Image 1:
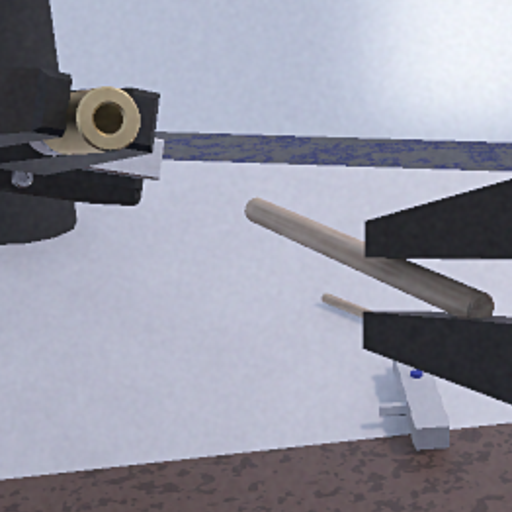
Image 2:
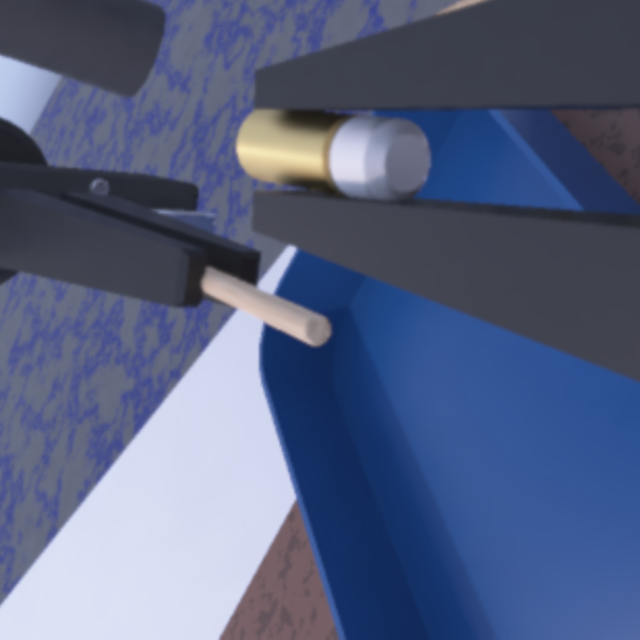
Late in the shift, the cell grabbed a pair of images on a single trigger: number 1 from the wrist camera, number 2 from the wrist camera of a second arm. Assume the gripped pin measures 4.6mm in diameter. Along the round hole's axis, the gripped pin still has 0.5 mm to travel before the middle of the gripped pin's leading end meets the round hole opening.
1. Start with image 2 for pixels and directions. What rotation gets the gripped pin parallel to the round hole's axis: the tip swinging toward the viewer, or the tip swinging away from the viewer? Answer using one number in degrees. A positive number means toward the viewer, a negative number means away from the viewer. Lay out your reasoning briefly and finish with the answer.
Tip at x=318, y=331
30 mm back along its center line: x=244, y=296
If it were straight, that would be at x=216, y=295
The difference has a component of 25.4 px away from the viewer
At about 4.77 px/mm, that's 25.4 / 4.77 = 5.3 mm
Its back end leans asin(5.3 / 30) = 10° that way, so its tip points toward the viewer
So: -10
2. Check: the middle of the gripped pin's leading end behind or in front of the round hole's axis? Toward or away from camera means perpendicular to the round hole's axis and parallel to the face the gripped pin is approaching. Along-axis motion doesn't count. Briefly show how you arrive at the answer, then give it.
Image 2: tip at x=318, y=331, round hole at x=267, y=143
Image 1: tip at x=255, y=209, round hole at x=109, y=119
Let g be the gap along the axis, d the offset away from image 2's camera, and s the offset downward in image 2
s ≈ 25.3 mm
In image 2 it looks -11.8 mm out along the axis: 0.56 g - 0.82 d + 0.11 s = -11.8
In image 1 it looks 19.5 mm across the axis (down is positive): 1.0 d + 0.06 s = 19.5
Solving: g = 0.3 mm, d = 18.0 mm
So: behind
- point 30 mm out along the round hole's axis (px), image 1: x=183, y=109
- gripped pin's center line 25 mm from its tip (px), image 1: x=323, y=239
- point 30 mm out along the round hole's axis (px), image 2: x=167, y=129
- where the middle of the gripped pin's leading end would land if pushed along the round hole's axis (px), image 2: x=320, y=331
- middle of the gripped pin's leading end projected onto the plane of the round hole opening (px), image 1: x=254, y=209
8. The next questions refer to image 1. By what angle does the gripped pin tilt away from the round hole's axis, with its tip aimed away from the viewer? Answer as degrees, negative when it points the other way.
1
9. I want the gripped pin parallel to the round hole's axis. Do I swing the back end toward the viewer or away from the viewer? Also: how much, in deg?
1° away
